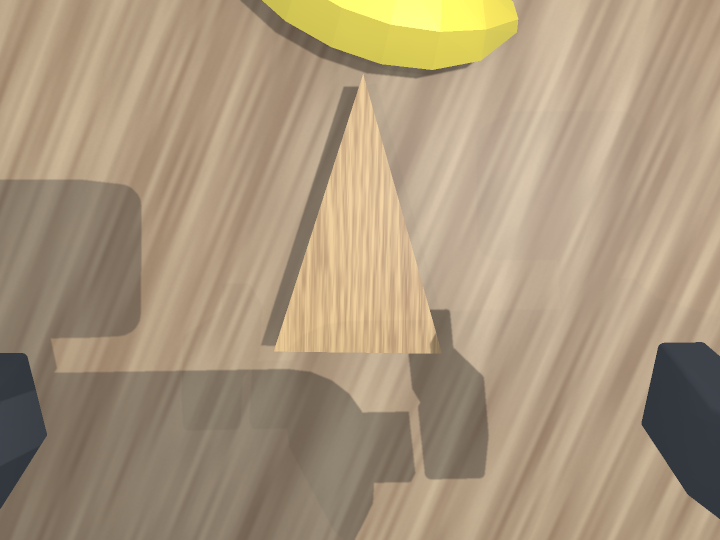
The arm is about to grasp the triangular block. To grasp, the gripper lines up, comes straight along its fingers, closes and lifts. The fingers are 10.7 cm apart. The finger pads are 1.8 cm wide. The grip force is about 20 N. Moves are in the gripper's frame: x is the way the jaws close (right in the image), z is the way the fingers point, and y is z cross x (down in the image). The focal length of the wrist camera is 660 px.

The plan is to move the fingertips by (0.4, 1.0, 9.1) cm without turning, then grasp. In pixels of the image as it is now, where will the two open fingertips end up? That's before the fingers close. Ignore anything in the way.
(183, 244) and (532, 240)

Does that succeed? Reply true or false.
true
